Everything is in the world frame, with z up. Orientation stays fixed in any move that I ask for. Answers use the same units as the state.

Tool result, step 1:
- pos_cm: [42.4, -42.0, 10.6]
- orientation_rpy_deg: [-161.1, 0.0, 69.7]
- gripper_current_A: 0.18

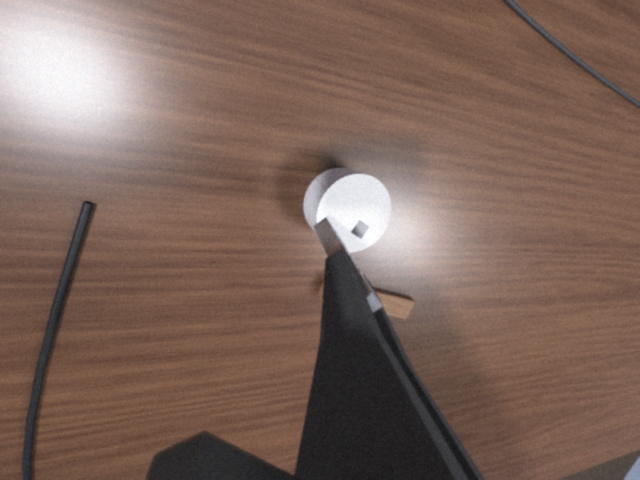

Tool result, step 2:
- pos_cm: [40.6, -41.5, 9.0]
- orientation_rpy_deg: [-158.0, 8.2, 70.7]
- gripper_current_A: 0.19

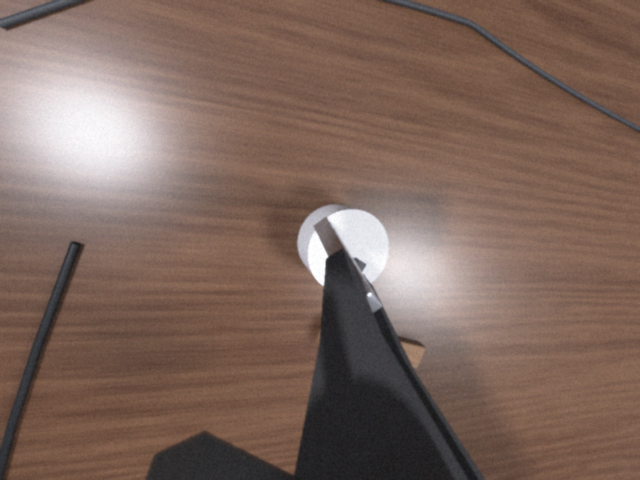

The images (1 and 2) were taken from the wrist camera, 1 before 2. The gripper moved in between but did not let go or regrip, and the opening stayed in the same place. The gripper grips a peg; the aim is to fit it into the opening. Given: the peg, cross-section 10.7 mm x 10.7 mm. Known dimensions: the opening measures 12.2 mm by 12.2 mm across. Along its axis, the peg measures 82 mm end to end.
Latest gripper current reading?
0.19 A
